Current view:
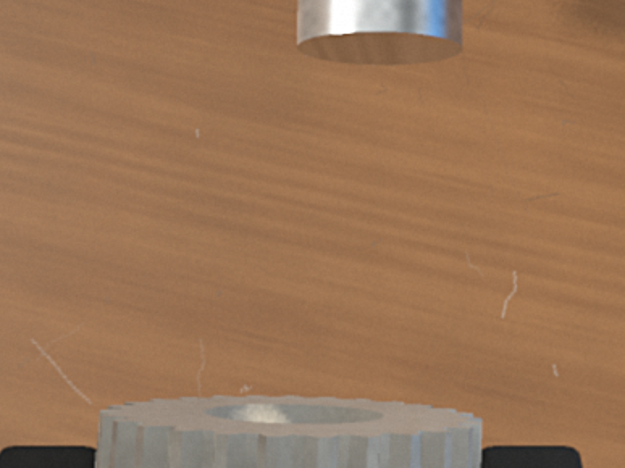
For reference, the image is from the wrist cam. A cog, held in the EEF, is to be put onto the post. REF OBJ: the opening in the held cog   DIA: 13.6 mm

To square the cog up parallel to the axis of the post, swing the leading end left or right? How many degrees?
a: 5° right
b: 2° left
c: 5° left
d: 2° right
b
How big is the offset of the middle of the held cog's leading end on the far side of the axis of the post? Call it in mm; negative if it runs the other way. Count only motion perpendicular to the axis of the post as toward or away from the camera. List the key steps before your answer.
Leading end at (294, 413), post at (380, 49)
Gap along the axis ≈ 28.5 mm
Pushed straight on, it lands at (302, 46)
Its miss has a component of 1.1 px towards the camera
Scale that way ≈ 2.53 px/mm
Offset = 1.1 / 2.53 = 0.4 mm
So: -0.4
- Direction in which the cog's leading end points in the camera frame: [0.03, -0.98, 0.17]
